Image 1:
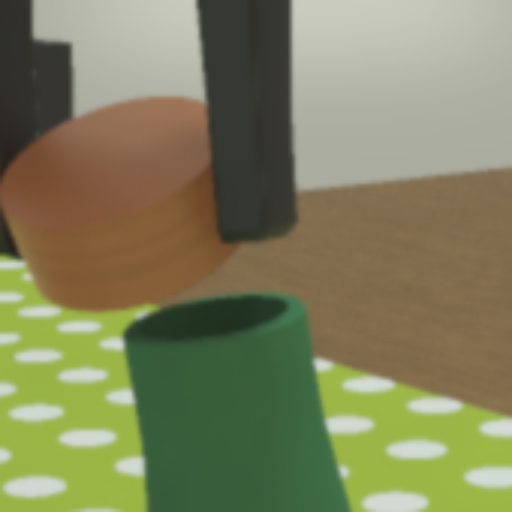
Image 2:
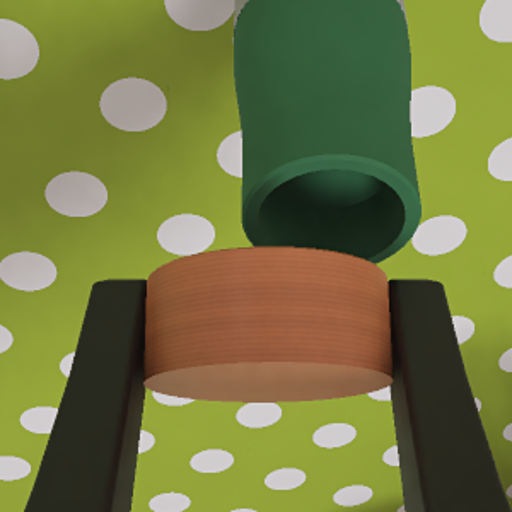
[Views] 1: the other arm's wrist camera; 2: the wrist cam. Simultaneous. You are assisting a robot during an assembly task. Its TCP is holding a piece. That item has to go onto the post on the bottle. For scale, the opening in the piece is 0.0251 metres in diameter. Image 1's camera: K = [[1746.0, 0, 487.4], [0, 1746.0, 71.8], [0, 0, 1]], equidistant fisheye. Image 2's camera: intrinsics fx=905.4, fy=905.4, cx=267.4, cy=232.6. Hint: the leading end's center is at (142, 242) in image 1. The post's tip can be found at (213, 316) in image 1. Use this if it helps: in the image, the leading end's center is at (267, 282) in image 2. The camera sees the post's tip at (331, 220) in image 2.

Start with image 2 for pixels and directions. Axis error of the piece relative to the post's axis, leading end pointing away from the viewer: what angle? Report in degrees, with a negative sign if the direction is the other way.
-22
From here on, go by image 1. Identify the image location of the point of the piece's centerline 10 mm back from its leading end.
(116, 175)
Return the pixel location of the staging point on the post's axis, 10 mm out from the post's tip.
(200, 238)
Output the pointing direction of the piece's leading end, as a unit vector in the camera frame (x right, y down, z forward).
[0.21, 0.86, 0.47]
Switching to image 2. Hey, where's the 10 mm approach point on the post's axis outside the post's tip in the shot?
(334, 283)
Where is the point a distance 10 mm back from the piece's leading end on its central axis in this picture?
(268, 364)
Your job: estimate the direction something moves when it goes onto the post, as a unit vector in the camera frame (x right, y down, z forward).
[0.00, -0.76, 0.65]
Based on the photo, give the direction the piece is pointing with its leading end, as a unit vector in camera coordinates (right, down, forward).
[-0.01, -0.95, 0.32]
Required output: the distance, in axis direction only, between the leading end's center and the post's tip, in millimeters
9.9 mm
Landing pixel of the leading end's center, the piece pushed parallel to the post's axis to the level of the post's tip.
(267, 220)
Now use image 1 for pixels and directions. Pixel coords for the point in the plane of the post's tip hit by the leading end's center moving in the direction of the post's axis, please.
(155, 318)
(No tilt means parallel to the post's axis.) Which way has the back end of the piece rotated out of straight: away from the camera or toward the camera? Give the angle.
Toward the camera, 20°
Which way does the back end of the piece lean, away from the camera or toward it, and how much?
Toward the camera, 20 degrees.
